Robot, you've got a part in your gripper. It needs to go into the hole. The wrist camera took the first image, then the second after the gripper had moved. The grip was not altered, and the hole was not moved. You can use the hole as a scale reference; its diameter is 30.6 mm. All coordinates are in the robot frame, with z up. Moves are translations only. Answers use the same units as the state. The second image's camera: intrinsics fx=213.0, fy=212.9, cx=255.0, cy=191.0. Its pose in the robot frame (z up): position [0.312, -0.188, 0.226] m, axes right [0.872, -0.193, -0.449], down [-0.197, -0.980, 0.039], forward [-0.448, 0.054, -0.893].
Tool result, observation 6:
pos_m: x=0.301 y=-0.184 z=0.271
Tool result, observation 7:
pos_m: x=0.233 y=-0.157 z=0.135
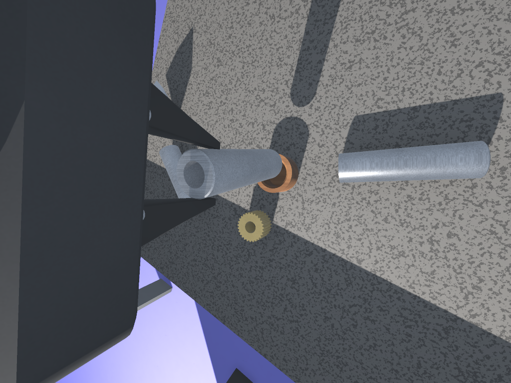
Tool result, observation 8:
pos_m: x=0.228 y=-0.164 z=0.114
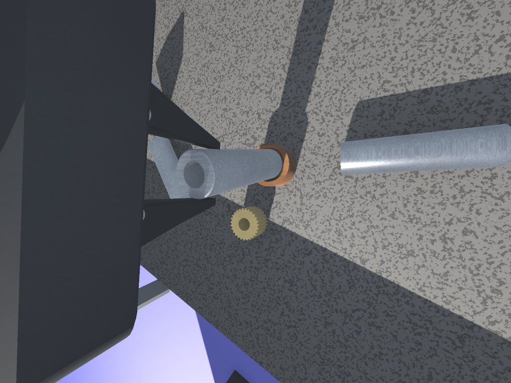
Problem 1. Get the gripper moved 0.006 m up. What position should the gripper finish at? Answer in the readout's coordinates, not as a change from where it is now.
x=0.228 y=-0.164 z=0.120

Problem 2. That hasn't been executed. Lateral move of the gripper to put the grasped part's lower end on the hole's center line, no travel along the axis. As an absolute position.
x=0.227 y=-0.164 z=0.114

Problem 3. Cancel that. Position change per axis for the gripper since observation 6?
x=-0.073 y=0.020 z=-0.157
